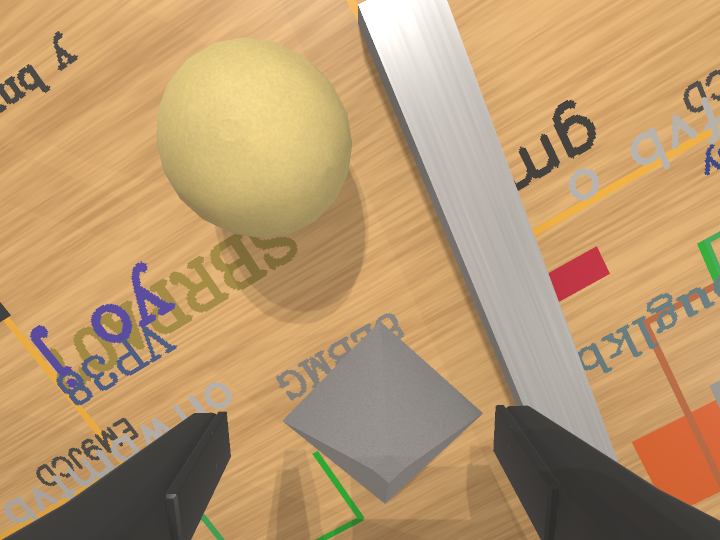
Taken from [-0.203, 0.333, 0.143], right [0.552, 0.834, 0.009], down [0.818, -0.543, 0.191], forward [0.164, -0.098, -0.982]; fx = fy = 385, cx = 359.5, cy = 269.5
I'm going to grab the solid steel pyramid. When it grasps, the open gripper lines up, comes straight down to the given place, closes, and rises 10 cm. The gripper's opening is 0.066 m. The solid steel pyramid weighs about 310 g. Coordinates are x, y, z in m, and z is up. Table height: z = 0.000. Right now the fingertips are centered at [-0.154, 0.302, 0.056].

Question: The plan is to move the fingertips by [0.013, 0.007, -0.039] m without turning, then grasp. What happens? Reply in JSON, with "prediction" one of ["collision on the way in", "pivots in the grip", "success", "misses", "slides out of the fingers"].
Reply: {"prediction": "slides out of the fingers"}

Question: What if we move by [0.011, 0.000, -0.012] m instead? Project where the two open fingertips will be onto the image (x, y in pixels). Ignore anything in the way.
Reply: [265, 439] and [497, 433]

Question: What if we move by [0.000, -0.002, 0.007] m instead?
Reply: [213, 455] and [497, 448]
